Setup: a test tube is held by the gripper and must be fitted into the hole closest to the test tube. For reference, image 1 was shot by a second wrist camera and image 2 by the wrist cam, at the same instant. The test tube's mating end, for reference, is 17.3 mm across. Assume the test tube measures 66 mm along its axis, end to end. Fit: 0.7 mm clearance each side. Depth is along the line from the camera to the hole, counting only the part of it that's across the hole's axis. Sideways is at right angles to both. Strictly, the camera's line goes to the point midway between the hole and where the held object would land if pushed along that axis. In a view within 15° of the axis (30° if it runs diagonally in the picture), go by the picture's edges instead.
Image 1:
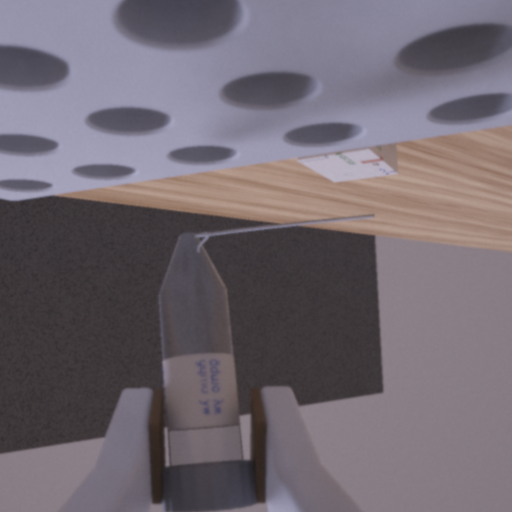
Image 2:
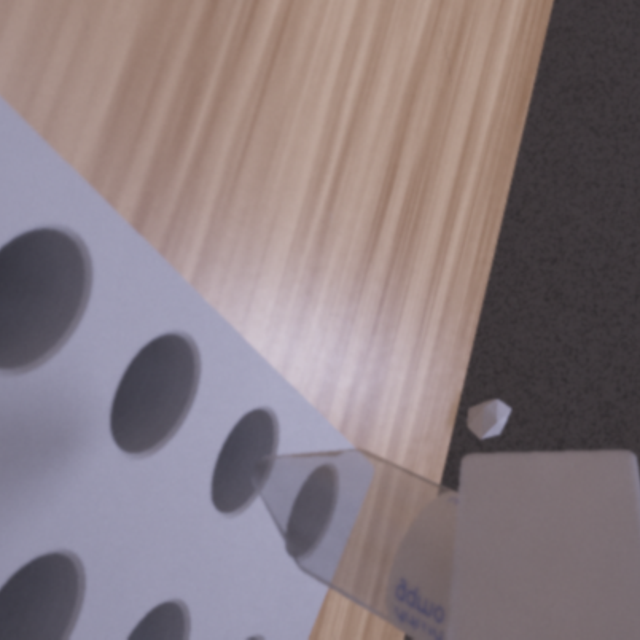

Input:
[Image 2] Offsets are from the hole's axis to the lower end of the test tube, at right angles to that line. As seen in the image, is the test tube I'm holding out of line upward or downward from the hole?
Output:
downward
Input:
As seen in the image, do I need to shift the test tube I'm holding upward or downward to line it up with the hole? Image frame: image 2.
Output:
upward
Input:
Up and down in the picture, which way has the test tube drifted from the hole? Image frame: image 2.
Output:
Down
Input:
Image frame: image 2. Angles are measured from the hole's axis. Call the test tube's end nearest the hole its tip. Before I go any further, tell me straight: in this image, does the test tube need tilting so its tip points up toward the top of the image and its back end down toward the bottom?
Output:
No
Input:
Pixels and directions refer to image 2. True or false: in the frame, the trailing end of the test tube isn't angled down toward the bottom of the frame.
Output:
False
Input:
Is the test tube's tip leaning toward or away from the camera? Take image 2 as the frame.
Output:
It's leaning away from the camera.
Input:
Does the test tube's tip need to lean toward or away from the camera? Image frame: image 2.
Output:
It needs to lean toward the camera.
